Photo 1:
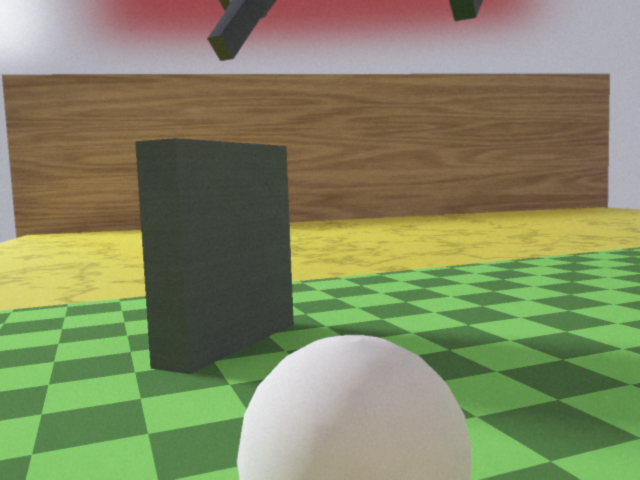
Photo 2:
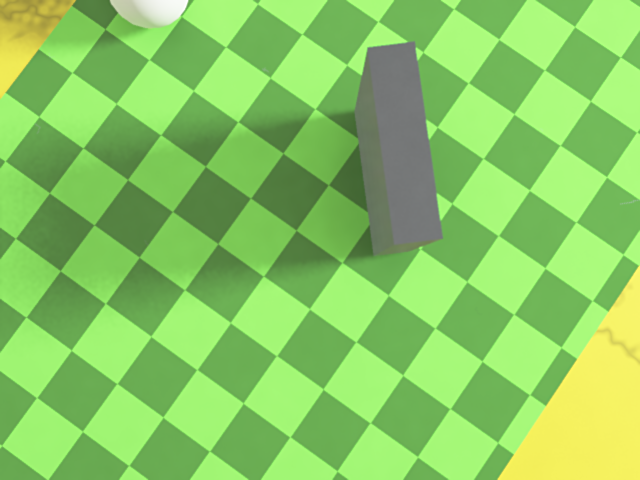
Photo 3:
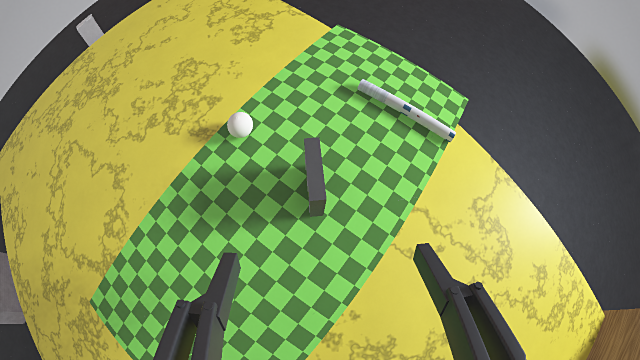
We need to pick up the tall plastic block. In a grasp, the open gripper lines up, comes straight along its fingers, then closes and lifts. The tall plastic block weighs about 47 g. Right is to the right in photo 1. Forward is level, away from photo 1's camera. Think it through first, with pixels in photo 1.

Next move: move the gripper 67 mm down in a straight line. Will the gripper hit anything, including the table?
Path of the gripper's tip: (327, 29) to (332, 187)
Height above the table: 115 mm to 48 mm
Nothing is in the way.
Answer: No
